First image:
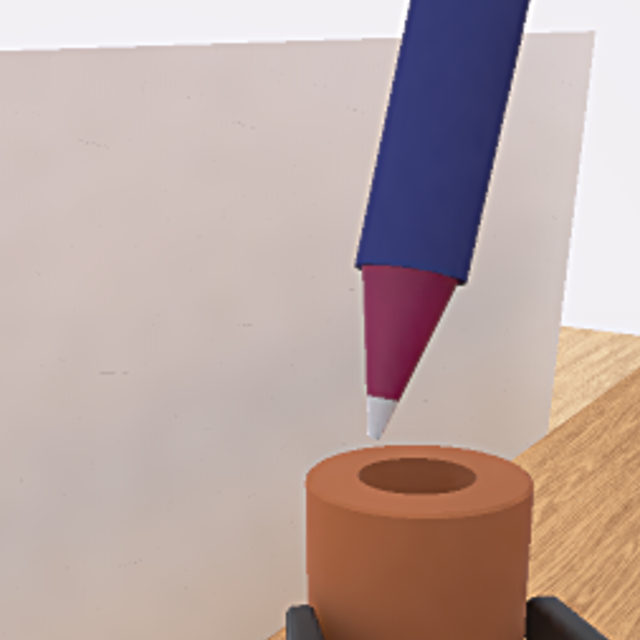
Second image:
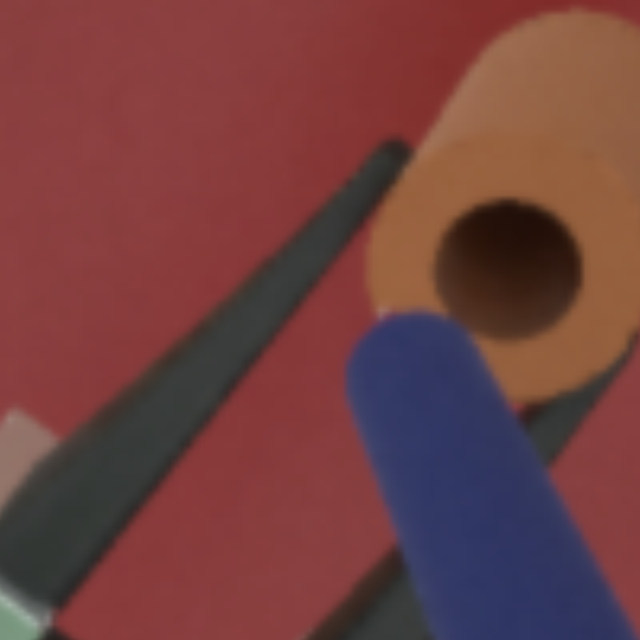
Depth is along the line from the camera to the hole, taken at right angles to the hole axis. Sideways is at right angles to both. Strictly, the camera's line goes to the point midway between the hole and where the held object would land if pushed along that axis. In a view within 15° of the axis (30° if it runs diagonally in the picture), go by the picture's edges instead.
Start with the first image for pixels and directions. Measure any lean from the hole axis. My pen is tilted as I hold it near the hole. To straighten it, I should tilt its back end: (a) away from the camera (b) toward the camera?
b
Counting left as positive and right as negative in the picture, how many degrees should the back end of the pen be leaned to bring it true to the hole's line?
11°
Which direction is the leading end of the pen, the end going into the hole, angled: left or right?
left
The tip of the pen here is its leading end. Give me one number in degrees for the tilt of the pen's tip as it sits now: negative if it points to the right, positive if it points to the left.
+11°
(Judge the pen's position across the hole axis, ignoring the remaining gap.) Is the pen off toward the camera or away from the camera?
toward the camera
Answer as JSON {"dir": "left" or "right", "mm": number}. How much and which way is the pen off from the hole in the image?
{"dir": "left", "mm": 4.3}
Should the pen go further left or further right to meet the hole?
right
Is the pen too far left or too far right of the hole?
left
